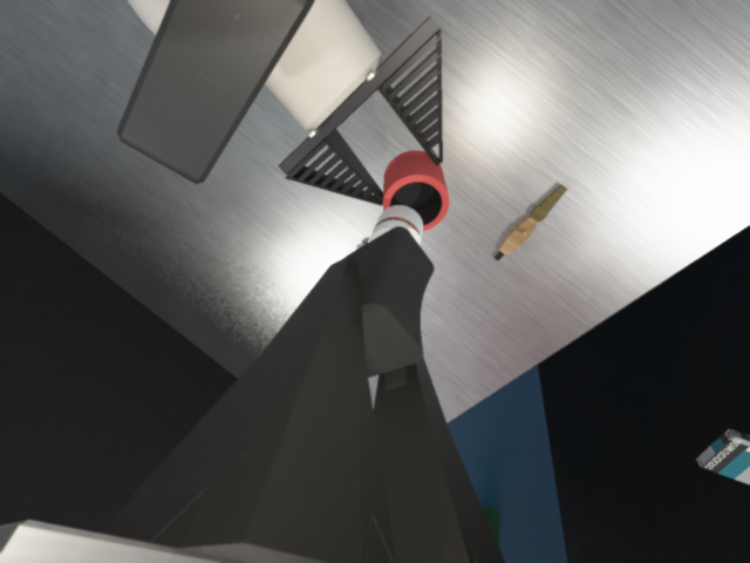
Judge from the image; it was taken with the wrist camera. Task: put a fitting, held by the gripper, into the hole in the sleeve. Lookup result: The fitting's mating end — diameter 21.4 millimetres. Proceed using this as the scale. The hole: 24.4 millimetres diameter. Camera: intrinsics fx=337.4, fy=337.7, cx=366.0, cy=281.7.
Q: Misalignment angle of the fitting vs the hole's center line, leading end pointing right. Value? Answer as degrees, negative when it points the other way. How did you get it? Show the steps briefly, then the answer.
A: Leading end at (400, 225)
50 mm back along its center line: (379, 290)
If it were straight, that would be at (403, 306)
The difference has a component of 22.2 px left
At about 2.81 px/mm, that's 22.2 / 2.81 = 7.9 mm
Its back end leans asin(7.9 / 50) = 9° that way, so its leading end points right
Final answer: 9

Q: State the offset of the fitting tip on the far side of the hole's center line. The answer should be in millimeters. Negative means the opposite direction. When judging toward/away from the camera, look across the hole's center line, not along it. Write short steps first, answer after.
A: Leading end at (400, 225), hole at (415, 205)
Gap along the axis ≈ 7.2 mm
Pushed straight in, it lands at (399, 217)
Its miss has a component of 9.8 px away from the camera
Scale that way ≈ 1.81 px/mm
Offset = 9.8 / 1.81 = 5.4 mm
Final answer: 5.4

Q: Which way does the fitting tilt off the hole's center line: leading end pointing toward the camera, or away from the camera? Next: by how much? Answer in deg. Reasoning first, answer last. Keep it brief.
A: Leading end at (400, 225)
50 mm back along its center line: (379, 290)
If it were straight, that would be at (403, 306)
The difference has a component of 14.3 px toward the camera
At about 1.93 px/mm, that's 14.3 / 1.93 = 7.4 mm
Its back end leans asin(7.4 / 50) = 9° that way, so its leading end points away from the camera
Final answer: away, 9°
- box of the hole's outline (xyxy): [389, 181, 442, 227]
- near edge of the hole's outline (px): (414, 181)
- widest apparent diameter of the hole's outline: 53 px
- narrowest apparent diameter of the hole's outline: 45 px
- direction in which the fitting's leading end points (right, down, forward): [0.23, -0.59, 0.78]
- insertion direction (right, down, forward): [0.05, -0.70, 0.72]
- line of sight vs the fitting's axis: 28°
